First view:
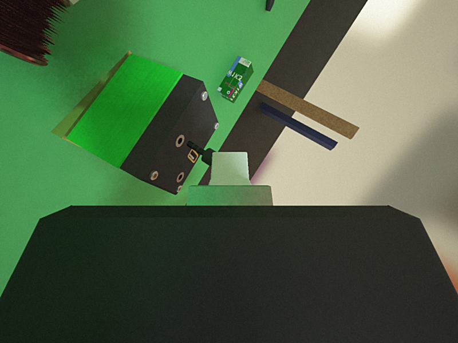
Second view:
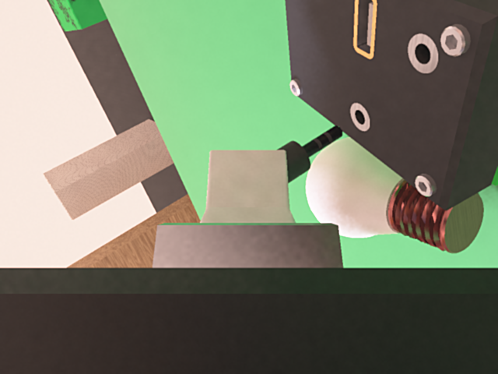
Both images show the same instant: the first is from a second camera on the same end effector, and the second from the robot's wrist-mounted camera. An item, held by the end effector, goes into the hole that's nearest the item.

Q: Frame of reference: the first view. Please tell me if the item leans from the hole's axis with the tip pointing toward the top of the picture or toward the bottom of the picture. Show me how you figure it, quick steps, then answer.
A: Tip at (188, 143)
10 mm back along its center line: (201, 151)
If it were straight, that would be at (202, 149)
The difference has a component of 1.9 px toward the bottom of the picture
At about 1.75 px/mm, that's 1.9 / 1.75 = 1.1 mm
Its back end leans asin(1.1 / 10) = 6° that way, so its tip points toward the top of the picture
=> Up
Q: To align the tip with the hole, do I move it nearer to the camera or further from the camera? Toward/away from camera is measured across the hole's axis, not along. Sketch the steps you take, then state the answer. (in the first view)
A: The first view: tip at (188, 143), hole at (180, 140)
The second view: tip at (339, 130), hole at (360, 117)
Let g be the gap along the axis, d the offset away from the first view's camera, and s the offset downward in the first view
s ≈ -0.9 mm
In the first view it looks 4.6 mm out along the axis: 0.86 g + 0.51 d = 4.6
In the second view it looks 0.9 mm across the axis (down is positive): -0.86 d + 0.5 s = 0.9
Solving: g = 6.3 mm, d = -1.6 mm
=> Further
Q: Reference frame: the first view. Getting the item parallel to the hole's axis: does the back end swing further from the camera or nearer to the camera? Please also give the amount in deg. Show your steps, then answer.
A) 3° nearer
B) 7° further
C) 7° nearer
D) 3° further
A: If it were straight, the item would be seen about 61° from end-on
It's seen about 58° from end-on
Its back end leans 61 - 58 = 3° nearer to the camera, so its tip points further from the camera
=> D
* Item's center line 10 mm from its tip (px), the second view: (311, 148)
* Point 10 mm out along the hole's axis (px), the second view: (329, 131)
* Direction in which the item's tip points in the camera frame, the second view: [0.80, -0.51, 0.31]
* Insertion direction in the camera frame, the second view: [0.87, -0.42, 0.25]
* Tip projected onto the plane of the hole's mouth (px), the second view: (358, 121)
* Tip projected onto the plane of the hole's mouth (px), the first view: (179, 138)
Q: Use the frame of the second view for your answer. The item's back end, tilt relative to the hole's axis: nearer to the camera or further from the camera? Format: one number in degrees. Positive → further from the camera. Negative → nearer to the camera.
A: -4
